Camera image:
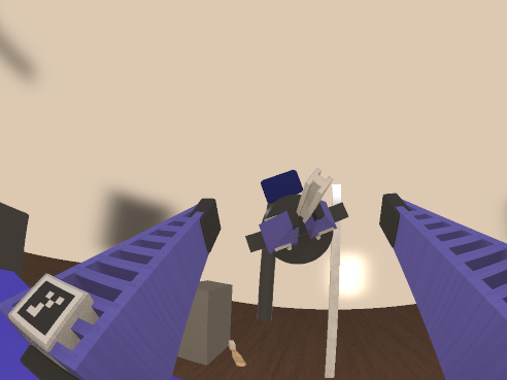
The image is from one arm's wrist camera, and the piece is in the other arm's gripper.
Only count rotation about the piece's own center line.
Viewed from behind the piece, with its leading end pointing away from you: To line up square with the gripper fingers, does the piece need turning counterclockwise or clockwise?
counterclockwise
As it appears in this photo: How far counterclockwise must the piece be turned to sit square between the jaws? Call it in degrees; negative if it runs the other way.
-31.7
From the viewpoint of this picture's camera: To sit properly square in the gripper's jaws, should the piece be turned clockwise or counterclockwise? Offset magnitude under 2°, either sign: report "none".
clockwise
